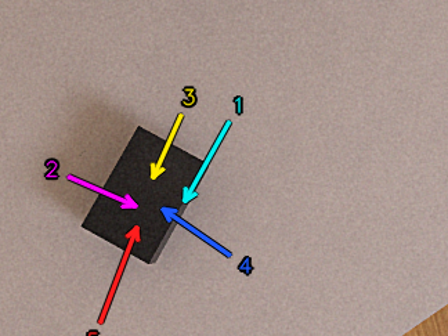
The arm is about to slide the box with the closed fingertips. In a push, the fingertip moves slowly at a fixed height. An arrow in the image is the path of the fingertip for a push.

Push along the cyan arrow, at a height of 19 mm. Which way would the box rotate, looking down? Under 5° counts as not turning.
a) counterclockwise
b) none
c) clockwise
c
